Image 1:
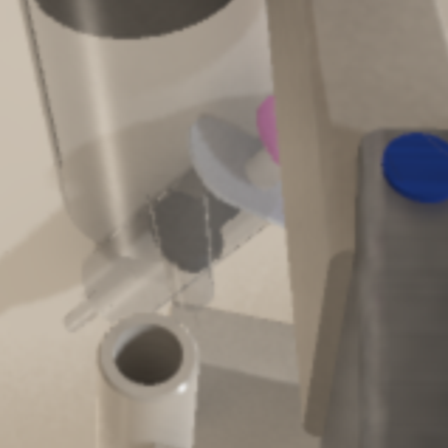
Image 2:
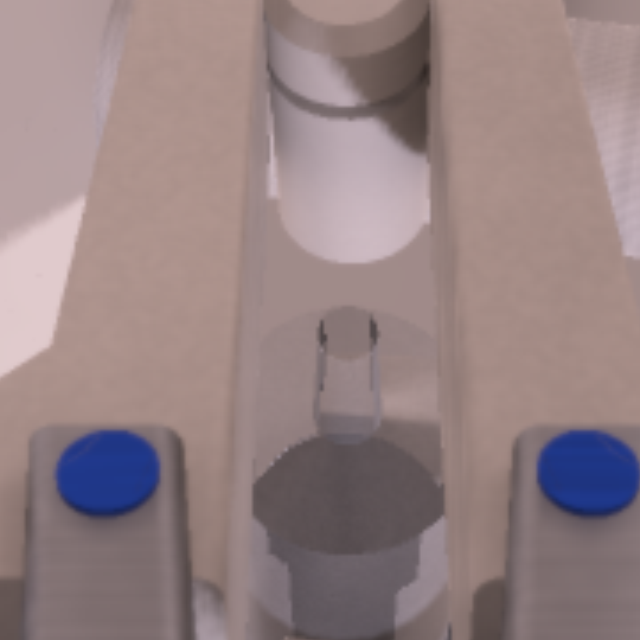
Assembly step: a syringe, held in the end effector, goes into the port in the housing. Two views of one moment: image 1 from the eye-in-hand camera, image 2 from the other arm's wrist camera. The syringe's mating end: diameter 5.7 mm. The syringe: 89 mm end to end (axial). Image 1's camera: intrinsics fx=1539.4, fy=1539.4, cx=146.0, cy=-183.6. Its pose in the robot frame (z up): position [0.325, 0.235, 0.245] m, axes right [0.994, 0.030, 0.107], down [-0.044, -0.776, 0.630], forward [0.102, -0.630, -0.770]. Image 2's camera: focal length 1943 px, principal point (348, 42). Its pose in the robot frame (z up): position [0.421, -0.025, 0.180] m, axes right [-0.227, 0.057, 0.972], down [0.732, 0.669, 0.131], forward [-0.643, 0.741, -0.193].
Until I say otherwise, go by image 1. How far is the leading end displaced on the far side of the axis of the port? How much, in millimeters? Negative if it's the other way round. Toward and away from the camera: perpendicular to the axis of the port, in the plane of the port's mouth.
0.4
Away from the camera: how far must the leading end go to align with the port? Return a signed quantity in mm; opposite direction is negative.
-0.4
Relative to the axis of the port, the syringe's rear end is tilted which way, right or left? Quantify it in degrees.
8.3° left
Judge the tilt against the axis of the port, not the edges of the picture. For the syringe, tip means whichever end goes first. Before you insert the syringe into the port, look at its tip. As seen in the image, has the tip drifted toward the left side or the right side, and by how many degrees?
The right side, 8.3 degrees
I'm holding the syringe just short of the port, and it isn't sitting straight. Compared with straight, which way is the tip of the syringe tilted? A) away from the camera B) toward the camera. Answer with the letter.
B
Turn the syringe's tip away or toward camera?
away
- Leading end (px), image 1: (192, 293)
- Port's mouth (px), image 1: (148, 354)
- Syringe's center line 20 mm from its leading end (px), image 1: (171, 157)
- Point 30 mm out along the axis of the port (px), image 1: (156, 167)
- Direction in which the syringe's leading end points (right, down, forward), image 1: [0.12, 0.82, 0.56]
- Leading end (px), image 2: (348, 333)
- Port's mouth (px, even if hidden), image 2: (353, 205)
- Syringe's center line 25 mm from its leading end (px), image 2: (347, 455)
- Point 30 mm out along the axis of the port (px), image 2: (361, 419)
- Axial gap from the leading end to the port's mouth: 10.5 mm
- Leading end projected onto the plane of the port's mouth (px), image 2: (344, 252)
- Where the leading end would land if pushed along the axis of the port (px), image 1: (187, 353)
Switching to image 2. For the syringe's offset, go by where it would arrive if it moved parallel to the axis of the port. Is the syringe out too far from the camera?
No
